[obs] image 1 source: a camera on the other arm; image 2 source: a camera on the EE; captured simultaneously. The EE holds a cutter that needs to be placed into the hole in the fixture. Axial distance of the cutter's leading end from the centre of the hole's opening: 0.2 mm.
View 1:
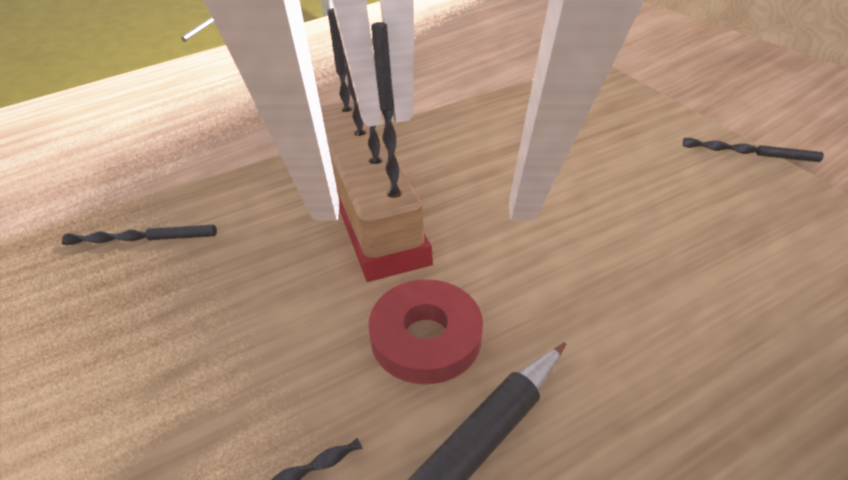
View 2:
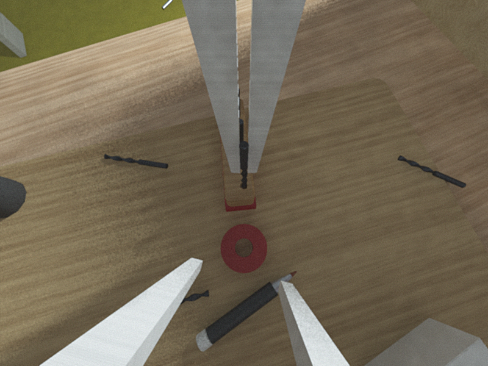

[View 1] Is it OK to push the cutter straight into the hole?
Yes. It's lined up and straight, so guide it straight in.

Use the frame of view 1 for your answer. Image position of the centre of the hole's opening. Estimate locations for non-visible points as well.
(394, 193)

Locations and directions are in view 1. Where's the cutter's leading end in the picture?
(394, 192)

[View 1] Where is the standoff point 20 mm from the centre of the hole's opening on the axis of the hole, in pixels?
(390, 150)

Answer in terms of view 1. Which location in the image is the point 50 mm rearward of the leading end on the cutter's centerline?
(383, 77)

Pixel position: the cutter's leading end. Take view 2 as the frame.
(243, 185)

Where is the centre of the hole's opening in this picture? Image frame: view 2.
(243, 185)

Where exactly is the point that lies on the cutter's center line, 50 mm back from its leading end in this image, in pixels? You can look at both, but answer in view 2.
(243, 159)

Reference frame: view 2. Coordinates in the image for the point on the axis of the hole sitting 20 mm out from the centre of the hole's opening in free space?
(243, 177)

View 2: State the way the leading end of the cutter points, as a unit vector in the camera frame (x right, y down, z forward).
[0.00, 0.37, 0.93]

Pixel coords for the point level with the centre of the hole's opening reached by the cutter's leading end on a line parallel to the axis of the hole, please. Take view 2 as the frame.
(243, 185)

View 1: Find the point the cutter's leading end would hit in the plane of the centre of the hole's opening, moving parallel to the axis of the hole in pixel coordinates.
(394, 193)
